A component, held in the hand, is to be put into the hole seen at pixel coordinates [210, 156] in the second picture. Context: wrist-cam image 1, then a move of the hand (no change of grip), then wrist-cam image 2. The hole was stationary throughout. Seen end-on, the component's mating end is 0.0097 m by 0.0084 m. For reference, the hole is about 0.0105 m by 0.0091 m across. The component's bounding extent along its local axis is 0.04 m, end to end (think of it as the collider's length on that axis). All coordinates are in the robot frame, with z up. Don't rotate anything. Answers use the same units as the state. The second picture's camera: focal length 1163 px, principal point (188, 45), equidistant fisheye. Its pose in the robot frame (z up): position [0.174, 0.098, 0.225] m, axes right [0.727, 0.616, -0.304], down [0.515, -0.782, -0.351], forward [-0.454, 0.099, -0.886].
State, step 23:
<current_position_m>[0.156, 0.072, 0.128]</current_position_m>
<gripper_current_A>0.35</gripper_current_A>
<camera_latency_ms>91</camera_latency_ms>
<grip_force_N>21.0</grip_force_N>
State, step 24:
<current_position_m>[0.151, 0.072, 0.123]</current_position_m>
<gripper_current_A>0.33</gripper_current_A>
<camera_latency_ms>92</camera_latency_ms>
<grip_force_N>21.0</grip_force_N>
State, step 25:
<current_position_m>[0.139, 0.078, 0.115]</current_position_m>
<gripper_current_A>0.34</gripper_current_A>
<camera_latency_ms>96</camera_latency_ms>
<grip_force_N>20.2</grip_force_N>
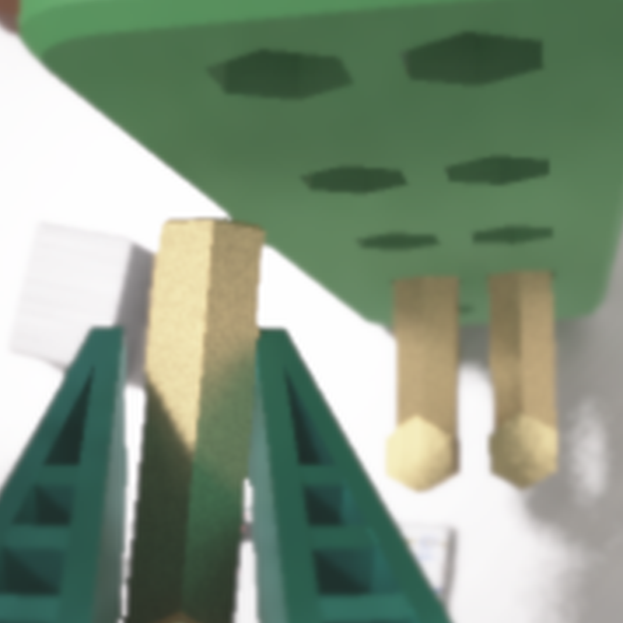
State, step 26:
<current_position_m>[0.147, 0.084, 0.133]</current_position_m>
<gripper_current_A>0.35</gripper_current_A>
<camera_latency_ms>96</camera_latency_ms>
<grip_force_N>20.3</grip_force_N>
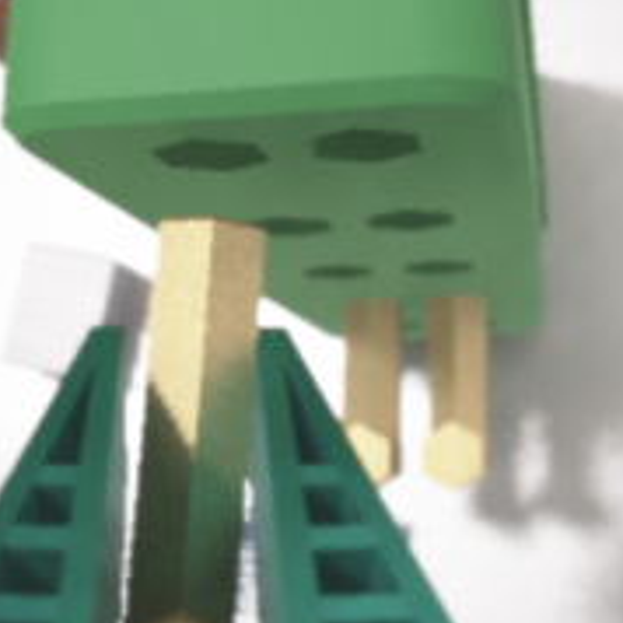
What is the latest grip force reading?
20.3 N

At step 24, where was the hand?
[0.151, 0.072, 0.123]

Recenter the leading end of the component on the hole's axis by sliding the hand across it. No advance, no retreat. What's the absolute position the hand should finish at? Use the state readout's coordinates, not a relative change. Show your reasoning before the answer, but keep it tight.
Now at [0.147, 0.084, 0.133]
Move by [0.000, 0.000, -0.001]
x: 0.147 + 0.000 = 0.147
y: 0.084 + 0.000 = 0.084
z: 0.133 - 0.001 = 0.132
=> [0.147, 0.084, 0.132]
